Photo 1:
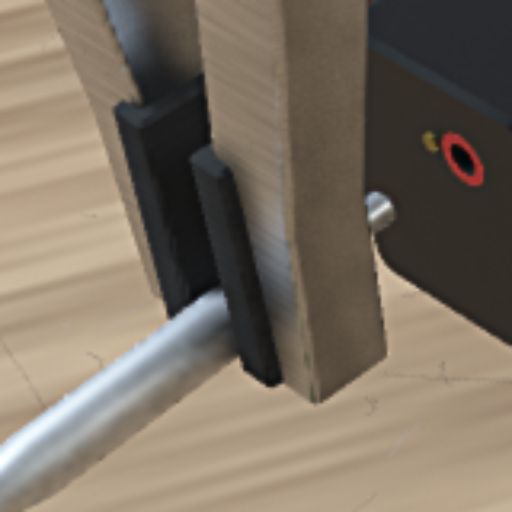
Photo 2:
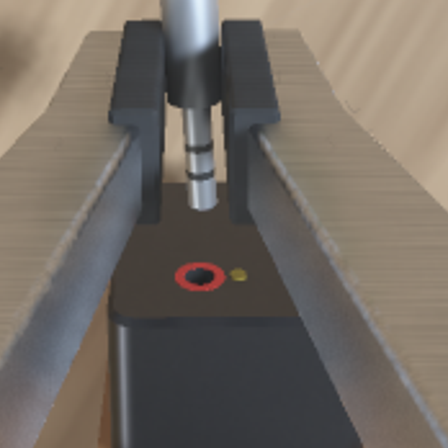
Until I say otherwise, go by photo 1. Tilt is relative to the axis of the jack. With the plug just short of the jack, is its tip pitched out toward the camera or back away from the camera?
Back away from the camera

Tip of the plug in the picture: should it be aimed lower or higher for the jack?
lower

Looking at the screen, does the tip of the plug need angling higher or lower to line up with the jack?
Lower
